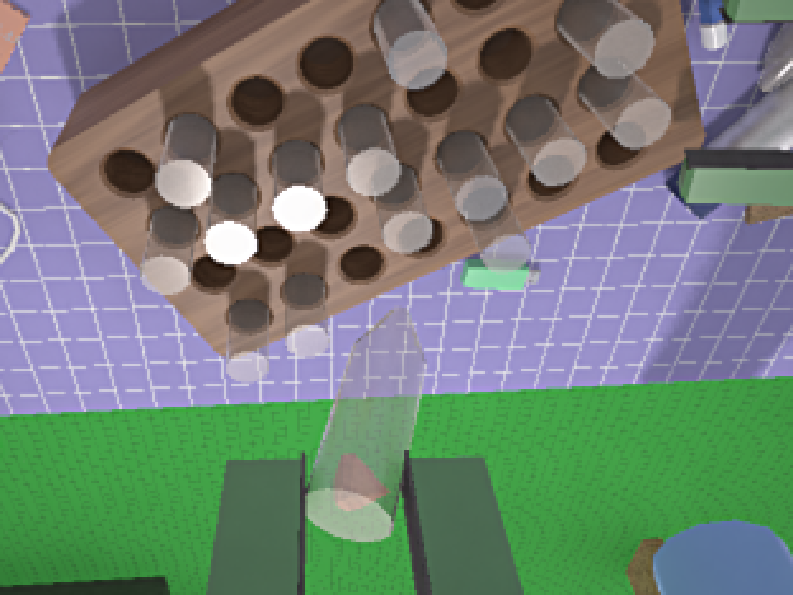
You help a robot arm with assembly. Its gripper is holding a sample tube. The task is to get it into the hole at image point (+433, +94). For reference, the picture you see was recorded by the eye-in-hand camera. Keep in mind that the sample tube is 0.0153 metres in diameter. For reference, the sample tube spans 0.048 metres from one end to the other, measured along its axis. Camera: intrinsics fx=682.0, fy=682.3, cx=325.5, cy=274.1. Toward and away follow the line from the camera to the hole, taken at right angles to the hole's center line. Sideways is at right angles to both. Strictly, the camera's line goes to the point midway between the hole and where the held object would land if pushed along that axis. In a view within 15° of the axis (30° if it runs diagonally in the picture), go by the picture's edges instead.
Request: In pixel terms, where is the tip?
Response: (400, 313)

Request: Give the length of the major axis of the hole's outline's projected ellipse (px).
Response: 54 px

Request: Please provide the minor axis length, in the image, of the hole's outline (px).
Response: 47 px

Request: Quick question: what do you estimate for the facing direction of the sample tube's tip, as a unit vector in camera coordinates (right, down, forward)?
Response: [0.26, -0.65, 0.72]

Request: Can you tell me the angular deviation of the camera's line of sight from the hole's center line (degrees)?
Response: 27 degrees

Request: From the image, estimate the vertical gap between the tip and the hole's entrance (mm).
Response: 87 mm

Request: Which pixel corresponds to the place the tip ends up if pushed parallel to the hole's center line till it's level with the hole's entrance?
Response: (357, 127)

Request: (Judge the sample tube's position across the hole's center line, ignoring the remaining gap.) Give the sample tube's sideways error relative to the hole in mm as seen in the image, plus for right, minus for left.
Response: -25 mm

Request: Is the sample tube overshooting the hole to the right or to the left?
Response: left

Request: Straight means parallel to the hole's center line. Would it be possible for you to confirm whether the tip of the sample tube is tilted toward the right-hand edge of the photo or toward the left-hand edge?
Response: It is tilted toward the right-hand edge.

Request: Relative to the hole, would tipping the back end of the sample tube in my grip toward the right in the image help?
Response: Yes
